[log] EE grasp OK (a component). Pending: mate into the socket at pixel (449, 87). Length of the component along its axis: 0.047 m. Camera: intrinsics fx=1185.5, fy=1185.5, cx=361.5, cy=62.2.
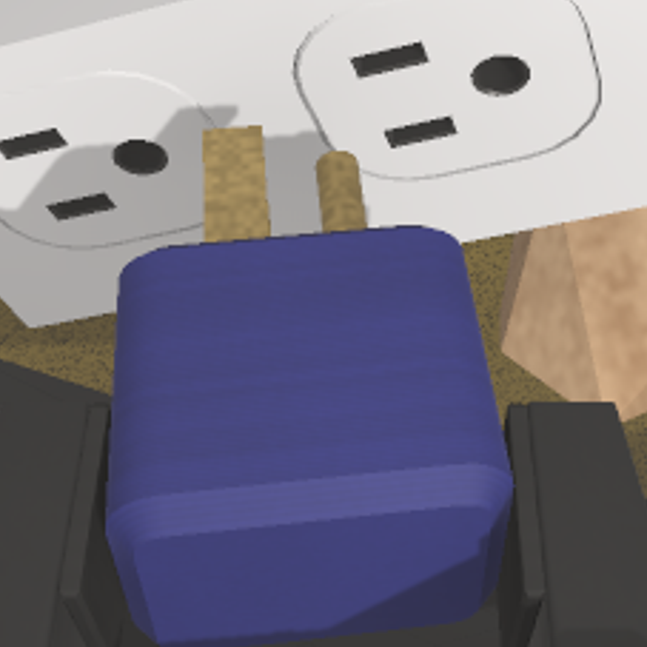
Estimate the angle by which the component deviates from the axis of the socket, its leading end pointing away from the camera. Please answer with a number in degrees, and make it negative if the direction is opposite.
4
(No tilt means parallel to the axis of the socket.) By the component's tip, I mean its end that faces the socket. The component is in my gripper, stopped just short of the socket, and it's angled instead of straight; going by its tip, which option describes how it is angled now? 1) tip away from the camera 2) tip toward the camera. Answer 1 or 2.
1
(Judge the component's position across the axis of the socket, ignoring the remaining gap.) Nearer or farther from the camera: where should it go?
nearer
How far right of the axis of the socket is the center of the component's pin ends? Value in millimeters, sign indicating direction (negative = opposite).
-18.8
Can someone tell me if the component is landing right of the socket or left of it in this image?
It's landing left of it.
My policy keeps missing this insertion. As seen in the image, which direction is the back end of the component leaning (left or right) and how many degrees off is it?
Right, 5 degrees
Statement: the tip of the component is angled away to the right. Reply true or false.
false
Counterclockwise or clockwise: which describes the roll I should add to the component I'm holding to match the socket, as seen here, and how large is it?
Counterclockwise, 18°.
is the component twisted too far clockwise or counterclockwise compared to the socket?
clockwise
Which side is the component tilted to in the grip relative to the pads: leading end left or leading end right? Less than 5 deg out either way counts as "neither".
Left
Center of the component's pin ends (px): (283, 166)
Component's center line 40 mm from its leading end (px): (311, 506)
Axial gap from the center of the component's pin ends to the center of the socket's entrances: 7.0 mm
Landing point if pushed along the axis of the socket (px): (285, 118)
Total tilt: 6 deg
